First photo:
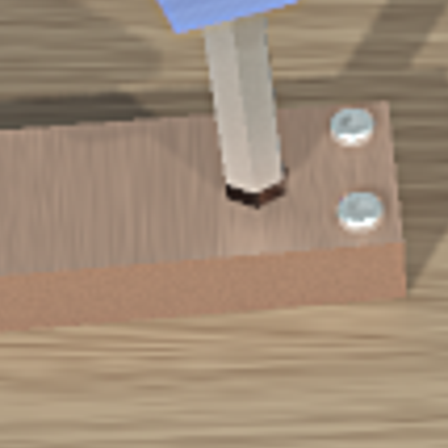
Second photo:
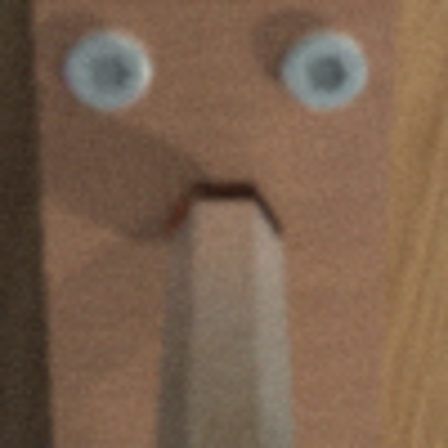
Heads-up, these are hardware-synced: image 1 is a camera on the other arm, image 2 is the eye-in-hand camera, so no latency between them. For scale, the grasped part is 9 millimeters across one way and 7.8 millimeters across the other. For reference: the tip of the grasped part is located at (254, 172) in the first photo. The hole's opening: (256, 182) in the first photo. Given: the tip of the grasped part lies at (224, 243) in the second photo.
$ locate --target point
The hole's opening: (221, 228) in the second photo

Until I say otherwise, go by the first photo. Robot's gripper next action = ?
It's lined up and straight, so guide it straight in.
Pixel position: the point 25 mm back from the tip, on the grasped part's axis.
(236, 42)
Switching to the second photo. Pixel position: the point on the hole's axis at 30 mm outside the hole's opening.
(221, 446)
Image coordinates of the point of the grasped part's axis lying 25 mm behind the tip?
(224, 424)
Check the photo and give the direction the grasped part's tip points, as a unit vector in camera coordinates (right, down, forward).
[0.00, -0.42, 0.91]
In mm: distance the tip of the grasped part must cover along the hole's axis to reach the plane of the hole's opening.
2.4 mm
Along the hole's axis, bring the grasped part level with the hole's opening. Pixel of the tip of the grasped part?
(224, 228)
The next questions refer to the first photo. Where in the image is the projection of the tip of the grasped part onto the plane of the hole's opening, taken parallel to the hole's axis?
(255, 184)
